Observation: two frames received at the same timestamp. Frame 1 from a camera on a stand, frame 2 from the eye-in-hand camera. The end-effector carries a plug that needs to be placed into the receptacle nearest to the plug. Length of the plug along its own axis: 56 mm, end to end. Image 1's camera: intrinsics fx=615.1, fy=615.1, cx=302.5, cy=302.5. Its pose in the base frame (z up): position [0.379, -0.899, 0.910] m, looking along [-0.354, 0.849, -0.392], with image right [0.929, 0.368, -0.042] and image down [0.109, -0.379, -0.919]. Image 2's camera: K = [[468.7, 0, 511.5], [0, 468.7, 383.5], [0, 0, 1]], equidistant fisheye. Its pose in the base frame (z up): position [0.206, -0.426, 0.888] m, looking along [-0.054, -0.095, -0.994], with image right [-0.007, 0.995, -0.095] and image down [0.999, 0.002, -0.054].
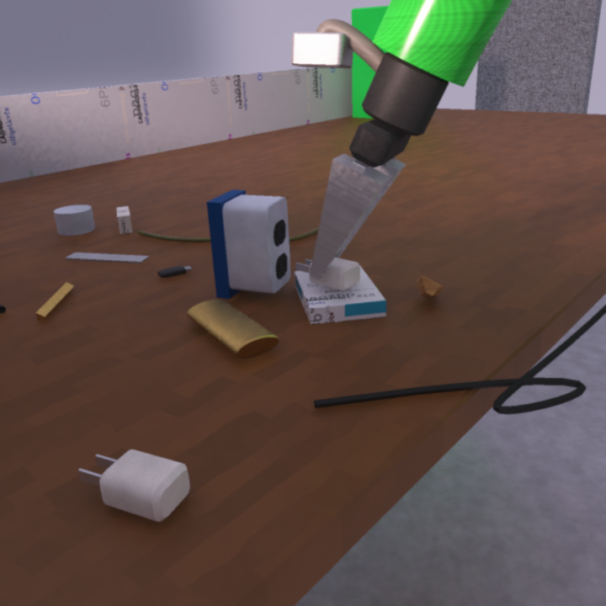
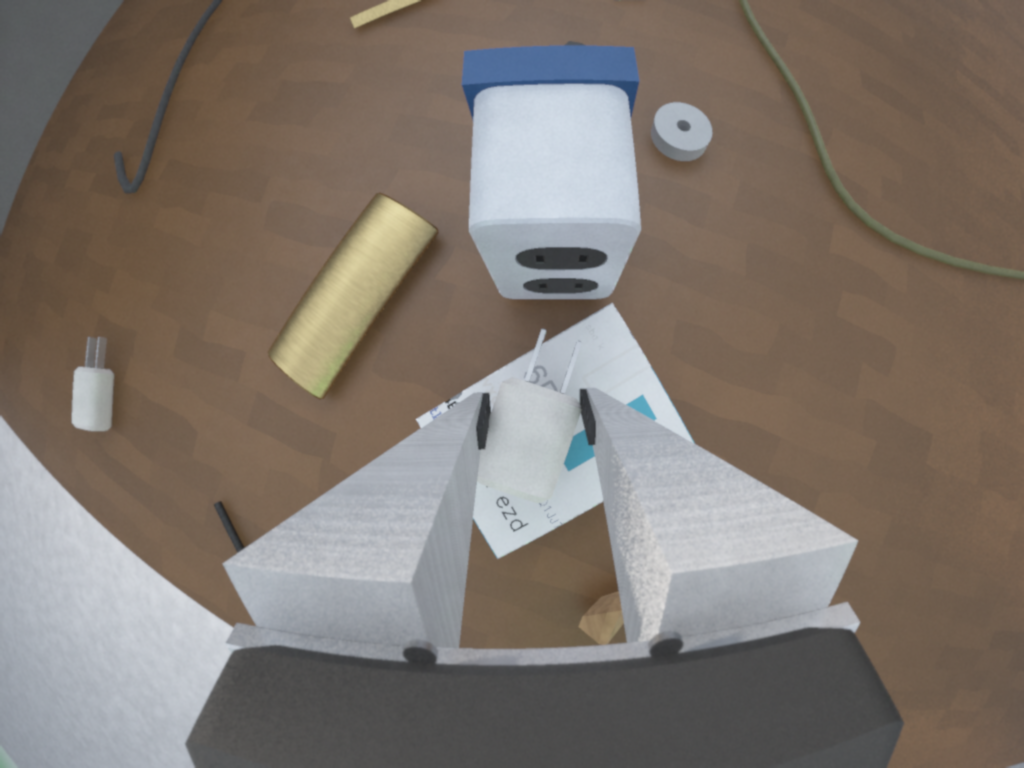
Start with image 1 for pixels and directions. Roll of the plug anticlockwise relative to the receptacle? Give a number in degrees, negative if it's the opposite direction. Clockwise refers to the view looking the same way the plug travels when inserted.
-3

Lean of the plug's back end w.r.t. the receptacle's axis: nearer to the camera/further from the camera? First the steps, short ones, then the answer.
If it were straight, the plug would be seen about 69° from end-on
It's seen about 52° from end-on
Its back end leans 69 - 52 = 17° nearer to the camera, so its leading end points further from the camera
Final answer: nearer

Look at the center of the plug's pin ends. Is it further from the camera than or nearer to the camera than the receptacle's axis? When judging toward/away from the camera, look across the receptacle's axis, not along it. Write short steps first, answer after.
Image 1: leading end at [300, 264], receptacle at [281, 266]
Image 2: leading end at [561, 336], receptacle at [560, 286]
Let g be the gap along the axis, d the offset away from image 1's camera, and s the offset downward in image 1
s ≈ -3.2 mm
In image 1 it looks 16.6 mm out along the axis: 0.92 g + 0.39 d = 16.6
In image 2 it looks 0.1 mm across the axis (right is positive): 0.93 d - 0.37 s = 0.1
Solving: g = 18.5 mm, d = -1.2 mm
Final answer: nearer
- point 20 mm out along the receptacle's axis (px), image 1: [302, 268]
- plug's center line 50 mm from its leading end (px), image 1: [346, 275]
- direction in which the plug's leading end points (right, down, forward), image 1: [-0.77, -0.22, 0.60]
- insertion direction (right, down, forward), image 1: [-0.93, -0.11, 0.35]
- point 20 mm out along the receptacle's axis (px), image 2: [561, 341]
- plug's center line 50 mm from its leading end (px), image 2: [515, 473]
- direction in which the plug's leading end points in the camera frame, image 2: [0.32, -0.95, 0.02]
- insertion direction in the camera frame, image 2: [0.01, -1.00, 0.05]
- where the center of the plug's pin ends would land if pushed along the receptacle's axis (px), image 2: [561, 284]
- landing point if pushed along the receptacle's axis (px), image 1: [281, 262]

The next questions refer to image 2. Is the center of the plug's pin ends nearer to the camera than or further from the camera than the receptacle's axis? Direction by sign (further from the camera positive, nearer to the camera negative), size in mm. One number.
-3.4

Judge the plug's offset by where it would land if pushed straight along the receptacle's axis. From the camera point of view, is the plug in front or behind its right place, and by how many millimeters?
In front, 3.4 mm
